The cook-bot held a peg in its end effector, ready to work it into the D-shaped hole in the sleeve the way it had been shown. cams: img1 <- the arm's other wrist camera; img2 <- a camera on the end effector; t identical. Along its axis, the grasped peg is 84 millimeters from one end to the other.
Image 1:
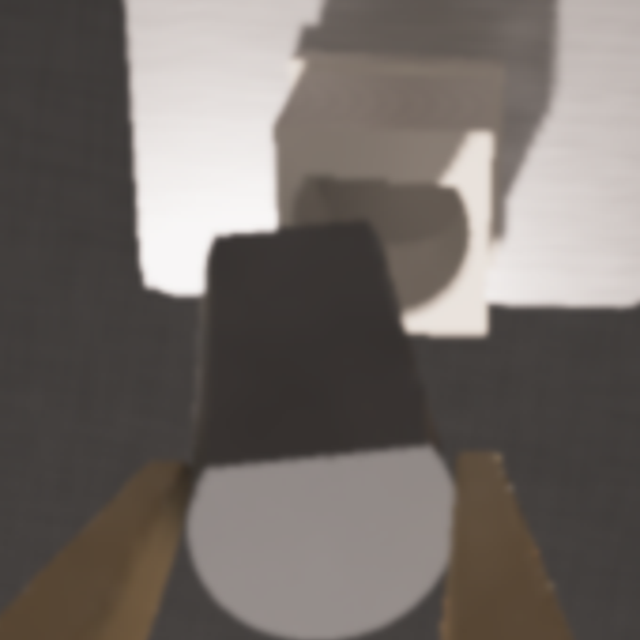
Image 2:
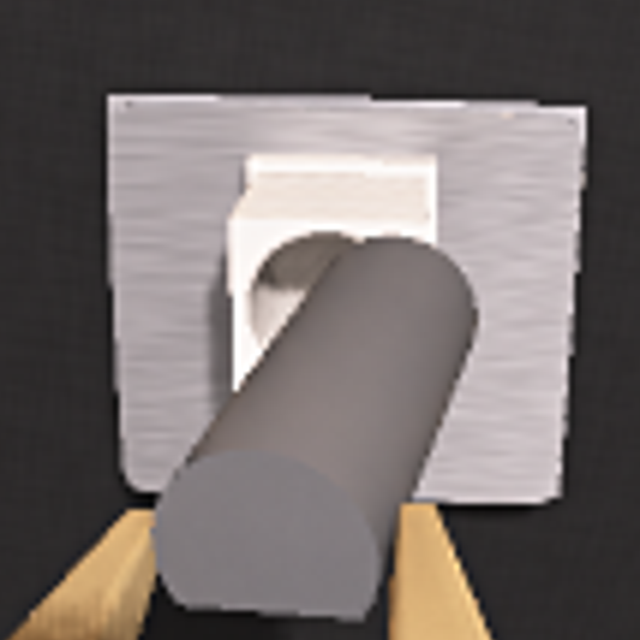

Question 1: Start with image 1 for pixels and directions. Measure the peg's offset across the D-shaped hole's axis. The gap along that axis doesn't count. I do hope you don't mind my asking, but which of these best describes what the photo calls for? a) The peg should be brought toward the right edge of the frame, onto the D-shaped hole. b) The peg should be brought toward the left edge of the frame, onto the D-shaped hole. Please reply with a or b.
a
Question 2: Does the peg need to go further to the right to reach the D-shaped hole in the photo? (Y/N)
Y
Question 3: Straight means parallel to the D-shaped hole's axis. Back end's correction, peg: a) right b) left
b
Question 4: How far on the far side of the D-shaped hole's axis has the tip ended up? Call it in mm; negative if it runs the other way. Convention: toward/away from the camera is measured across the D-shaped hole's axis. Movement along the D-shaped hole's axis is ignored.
7.3
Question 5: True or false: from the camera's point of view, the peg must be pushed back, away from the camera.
False
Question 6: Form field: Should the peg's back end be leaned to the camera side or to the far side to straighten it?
The back end should be leaned 4° to the far side.
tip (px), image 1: (295, 275)
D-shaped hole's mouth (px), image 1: (381, 232)
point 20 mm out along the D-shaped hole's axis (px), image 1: (371, 276)
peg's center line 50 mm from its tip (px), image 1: (310, 402)
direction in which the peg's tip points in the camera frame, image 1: [-0.20, -0.37, 0.91]
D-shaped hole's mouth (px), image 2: (326, 312)
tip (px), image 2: (395, 313)
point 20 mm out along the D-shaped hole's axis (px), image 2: (317, 351)
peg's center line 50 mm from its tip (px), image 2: (327, 437)
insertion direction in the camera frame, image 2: [-0.04, -0.40, 0.92]
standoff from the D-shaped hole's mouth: 10.5 mm
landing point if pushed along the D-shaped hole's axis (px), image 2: (397, 294)
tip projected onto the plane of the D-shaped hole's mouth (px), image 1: (303, 252)
